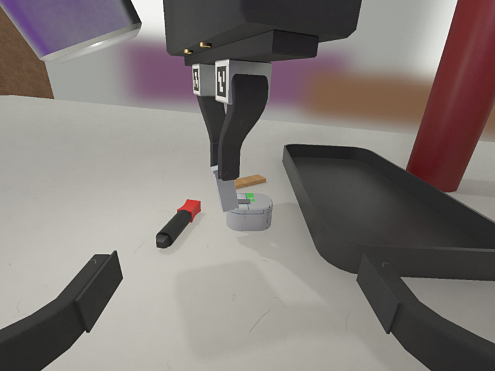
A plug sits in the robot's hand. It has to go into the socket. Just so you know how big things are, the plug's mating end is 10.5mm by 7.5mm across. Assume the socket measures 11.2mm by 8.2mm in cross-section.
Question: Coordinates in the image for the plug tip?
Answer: [230, 207]

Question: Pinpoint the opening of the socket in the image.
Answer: [242, 201]

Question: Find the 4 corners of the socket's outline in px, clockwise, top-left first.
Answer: [234, 199], [250, 199], [251, 204], [235, 204]

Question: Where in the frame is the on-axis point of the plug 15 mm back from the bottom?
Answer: [225, 187]

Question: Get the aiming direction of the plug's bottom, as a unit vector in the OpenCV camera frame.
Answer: [0.15, 0.90, 0.40]

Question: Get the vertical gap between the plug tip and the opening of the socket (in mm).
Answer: 3 mm

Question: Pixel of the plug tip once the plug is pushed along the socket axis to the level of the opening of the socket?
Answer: [229, 212]

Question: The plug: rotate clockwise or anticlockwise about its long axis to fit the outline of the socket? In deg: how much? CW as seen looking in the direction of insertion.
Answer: Unclear from this view: probably between 30 deg clockwise and 0 deg. A closer look or another angle would help.

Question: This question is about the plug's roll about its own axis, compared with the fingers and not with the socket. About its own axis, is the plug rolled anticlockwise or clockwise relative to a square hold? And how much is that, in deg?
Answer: Hard to tell from this view: somewhere between 20 deg clockwise and 10 deg anticlockwise. A closer look or another angle would help.

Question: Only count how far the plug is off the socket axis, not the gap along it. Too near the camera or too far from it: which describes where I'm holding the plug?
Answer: Too near the camera.

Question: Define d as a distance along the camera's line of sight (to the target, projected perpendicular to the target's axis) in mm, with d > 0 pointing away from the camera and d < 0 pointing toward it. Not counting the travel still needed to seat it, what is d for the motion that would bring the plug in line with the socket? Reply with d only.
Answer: 15

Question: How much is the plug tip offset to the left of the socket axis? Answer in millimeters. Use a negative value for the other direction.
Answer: 9

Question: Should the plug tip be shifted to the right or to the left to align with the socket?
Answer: right
